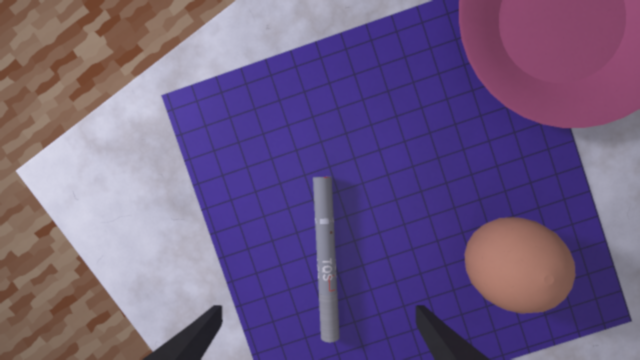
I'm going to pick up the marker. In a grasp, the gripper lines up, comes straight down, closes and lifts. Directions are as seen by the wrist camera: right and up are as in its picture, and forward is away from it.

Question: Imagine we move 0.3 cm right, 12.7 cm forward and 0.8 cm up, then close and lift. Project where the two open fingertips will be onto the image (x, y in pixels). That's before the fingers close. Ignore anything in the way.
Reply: [276, 235] and [370, 235]

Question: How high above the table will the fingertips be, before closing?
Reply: 2.6 cm

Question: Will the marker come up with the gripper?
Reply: No.
